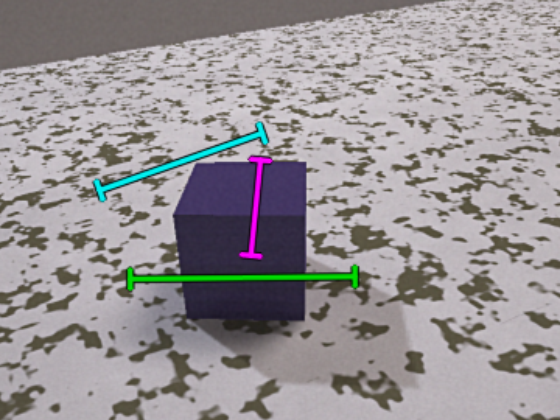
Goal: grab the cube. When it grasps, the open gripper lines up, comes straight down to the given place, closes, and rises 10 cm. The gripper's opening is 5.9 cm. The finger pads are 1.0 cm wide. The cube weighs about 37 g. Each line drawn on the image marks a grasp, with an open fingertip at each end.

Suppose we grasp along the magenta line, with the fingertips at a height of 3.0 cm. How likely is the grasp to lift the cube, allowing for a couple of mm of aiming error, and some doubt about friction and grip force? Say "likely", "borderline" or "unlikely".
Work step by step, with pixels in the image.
Open fingertips: (250, 255) and (260, 160)
Way in: clear.
The fingers overlap it by 0.5 cm from their tips.
Width at the pads: 3.4 cm
Once gripped, the pads press on it head-on.
Weight: about 37 g
Center of mass: (248, 238), 0.3 cm horizontally from the middle of where it's gripped
The pads can hold that.
Answer: likely
